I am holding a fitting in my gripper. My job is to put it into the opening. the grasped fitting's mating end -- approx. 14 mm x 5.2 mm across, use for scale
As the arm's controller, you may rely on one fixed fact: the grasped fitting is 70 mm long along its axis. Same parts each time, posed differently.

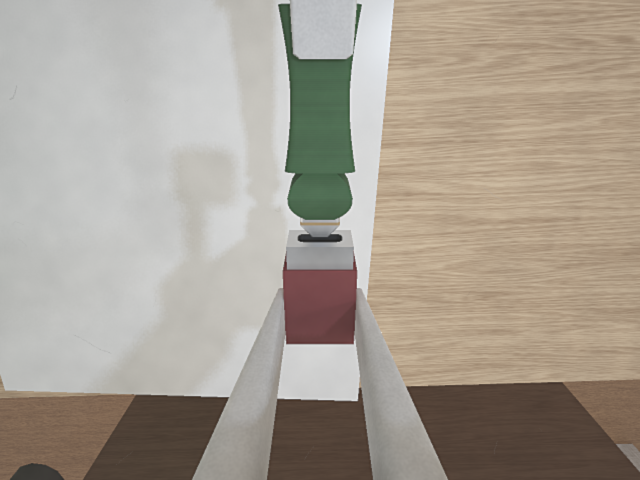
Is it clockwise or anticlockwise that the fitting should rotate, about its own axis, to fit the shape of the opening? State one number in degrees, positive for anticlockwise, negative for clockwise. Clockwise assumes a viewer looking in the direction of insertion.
0.0
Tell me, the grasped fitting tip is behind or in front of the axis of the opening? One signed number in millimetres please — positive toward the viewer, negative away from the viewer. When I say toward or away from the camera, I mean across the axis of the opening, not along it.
0.0
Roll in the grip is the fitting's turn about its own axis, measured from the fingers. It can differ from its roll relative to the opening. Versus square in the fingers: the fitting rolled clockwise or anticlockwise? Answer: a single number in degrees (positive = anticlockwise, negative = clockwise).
0.0
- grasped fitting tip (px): [320, 235]

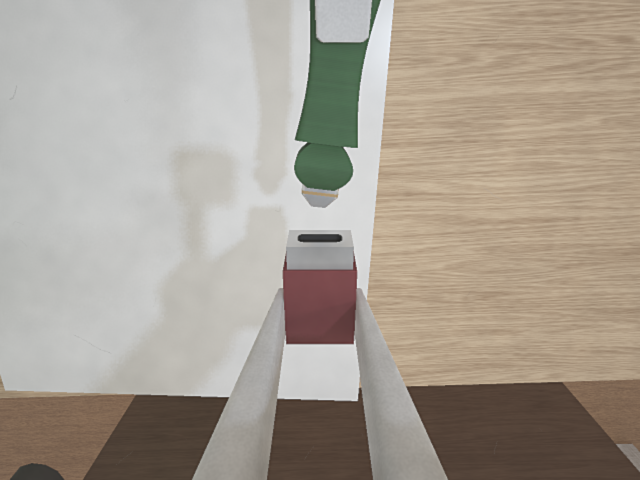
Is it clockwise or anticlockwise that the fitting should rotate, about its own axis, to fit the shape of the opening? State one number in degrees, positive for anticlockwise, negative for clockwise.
-0.4
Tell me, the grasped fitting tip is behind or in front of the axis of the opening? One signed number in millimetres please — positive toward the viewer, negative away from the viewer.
-15.3
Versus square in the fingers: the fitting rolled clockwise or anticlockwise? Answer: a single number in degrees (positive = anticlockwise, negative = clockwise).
0.2
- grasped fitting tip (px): [318, 206]

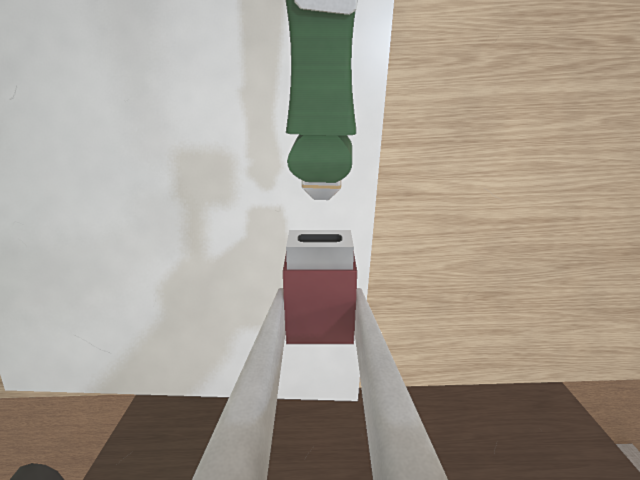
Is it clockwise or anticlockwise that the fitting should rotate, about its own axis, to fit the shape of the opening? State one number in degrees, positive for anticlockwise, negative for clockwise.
4.4
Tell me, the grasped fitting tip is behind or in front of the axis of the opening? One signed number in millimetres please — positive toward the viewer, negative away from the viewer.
-6.7
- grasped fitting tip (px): [321, 198]

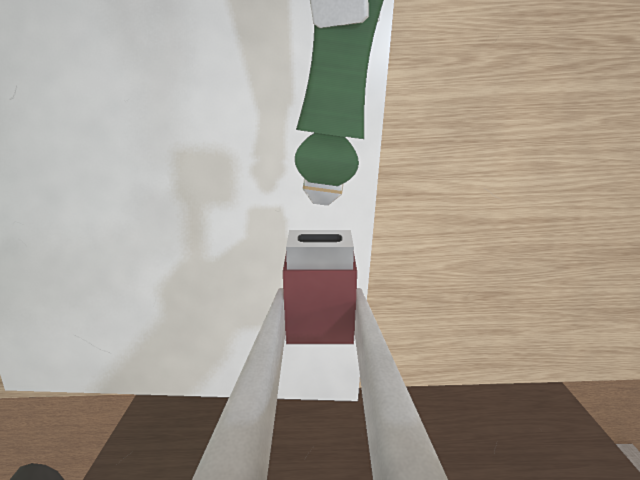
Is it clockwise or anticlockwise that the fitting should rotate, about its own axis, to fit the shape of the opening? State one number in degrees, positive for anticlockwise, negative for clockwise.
1.6
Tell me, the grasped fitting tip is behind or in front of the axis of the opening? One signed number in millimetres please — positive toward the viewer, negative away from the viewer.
-4.9
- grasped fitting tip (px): [320, 204]
